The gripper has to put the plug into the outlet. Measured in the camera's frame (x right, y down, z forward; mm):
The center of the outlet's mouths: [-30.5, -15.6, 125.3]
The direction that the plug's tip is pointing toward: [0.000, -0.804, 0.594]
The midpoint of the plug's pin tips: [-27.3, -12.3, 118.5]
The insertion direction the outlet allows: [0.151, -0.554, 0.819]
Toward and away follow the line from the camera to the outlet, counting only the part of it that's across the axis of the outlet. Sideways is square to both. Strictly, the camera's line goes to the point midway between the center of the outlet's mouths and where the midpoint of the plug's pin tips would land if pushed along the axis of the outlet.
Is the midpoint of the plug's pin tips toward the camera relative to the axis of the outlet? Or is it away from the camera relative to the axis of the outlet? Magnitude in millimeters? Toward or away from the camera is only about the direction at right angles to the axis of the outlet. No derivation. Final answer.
3.6 mm toward
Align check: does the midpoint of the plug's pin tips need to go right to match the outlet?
no
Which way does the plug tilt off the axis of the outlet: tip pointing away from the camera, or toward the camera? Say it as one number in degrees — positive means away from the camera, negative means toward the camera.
-11
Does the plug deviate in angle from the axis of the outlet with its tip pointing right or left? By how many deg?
19 deg left
